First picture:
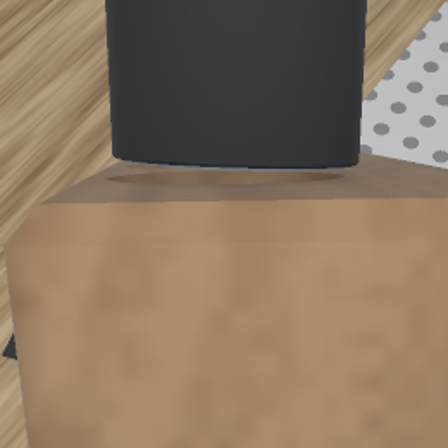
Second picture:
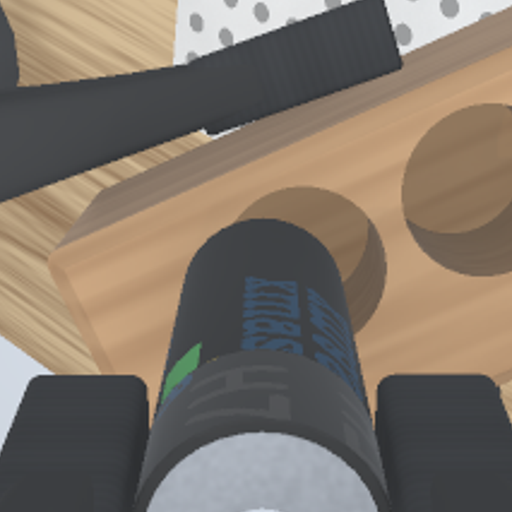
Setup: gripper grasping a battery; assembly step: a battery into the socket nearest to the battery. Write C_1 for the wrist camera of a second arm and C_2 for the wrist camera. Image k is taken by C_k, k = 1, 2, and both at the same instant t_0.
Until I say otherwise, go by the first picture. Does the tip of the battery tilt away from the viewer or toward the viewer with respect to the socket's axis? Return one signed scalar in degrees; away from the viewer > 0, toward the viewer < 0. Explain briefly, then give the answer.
Tip at (237, 163)
10 mm back along its center line: (237, 12)
If it were straight, that would be at (232, 12)
The difference has a component of 0.2 px toward the viewer
At about 1.45 px/mm, that's 0.2 / 1.45 = 0.1 mm
Its tail end leans asin(0.1 / 10) = 1° that way, so its tip points away from the viewer
Answer: 1

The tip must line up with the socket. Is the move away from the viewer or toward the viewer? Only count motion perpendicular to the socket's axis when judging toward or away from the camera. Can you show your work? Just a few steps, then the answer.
Tip at (237, 163), socket at (226, 177)
Gap along the axis ≈ 1.2 mm
Pushed straight in, it lands at (237, 180)
Its miss has a component of 3.8 px toward the viewer
Scale that way ≈ 0.73 px/mm
Offset = 3.8 / 0.73 = 5.2 mm
Answer: away

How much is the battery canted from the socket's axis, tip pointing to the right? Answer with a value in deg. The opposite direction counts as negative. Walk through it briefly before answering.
Tip at (237, 163)
10 mm back along its center line: (237, 12)
If it were straight, that would be at (232, 12)
The difference has a component of 5.3 px to the right
At about 14.16 px/mm, that's 5.3 / 14.16 = 0.4 mm
Its tail end leans asin(0.4 / 10) = 2° that way, so its tip points to the left
Answer: -2
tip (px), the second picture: (263, 298)
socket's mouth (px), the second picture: (302, 271)
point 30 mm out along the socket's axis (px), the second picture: (312, 337)
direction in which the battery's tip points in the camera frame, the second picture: [-0.02, -0.39, 0.92]
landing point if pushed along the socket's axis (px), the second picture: (263, 295)

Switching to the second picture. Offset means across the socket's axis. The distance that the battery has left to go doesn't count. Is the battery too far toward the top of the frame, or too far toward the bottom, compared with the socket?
Too far toward the bottom

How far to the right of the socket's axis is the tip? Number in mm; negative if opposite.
-4.5

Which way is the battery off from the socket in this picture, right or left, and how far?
Left, 4.5 mm

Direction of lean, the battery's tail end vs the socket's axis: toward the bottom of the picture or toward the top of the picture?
down
